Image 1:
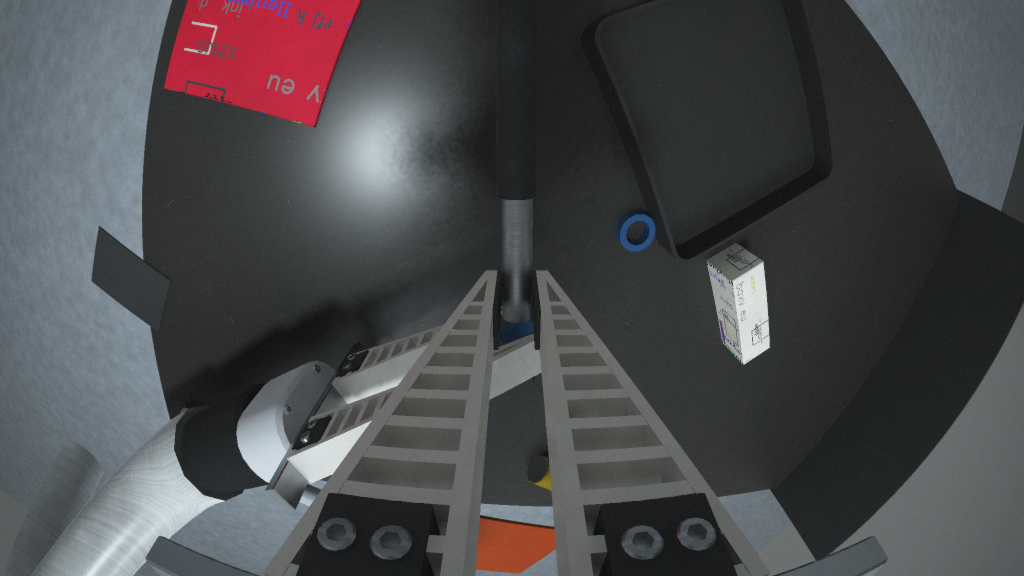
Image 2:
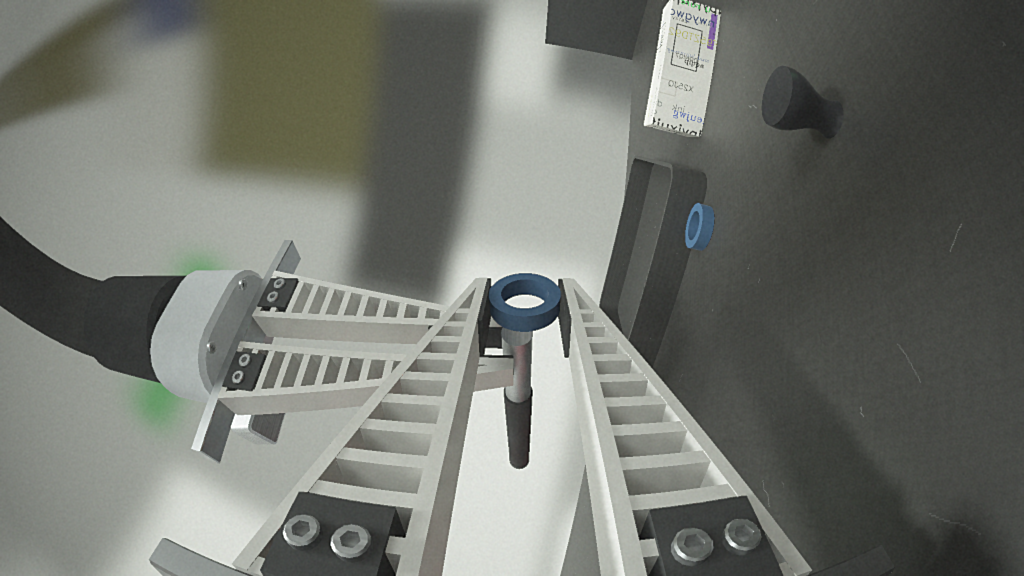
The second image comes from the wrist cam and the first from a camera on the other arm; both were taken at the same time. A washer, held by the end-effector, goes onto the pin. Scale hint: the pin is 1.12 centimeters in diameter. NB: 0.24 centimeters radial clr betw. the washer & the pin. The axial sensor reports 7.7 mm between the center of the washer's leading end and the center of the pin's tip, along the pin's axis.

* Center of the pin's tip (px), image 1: (516, 316)
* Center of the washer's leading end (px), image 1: (528, 330)
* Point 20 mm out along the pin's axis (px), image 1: (516, 359)
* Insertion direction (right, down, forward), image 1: [0.00, -0.92, -0.39]
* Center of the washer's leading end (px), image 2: (524, 309)
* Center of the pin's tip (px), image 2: (517, 332)
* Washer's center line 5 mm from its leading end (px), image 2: (524, 297)
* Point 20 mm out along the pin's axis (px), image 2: (516, 296)
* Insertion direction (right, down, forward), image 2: [0.01, 0.67, 0.74]
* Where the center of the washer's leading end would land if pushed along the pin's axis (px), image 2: (524, 322)
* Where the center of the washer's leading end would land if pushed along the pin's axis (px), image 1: (528, 312)
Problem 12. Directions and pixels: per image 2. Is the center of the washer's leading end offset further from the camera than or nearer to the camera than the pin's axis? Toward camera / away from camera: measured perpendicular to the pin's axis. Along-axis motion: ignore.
Further
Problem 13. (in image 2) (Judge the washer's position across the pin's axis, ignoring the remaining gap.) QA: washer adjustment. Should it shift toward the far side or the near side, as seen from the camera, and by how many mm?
Near side, 4.6 mm
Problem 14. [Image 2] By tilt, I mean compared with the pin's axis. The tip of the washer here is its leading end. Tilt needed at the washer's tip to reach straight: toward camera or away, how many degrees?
Away, 12.1°
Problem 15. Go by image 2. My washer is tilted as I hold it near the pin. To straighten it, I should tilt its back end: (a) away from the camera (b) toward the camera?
b
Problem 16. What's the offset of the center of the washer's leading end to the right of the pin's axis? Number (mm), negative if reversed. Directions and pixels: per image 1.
4.6
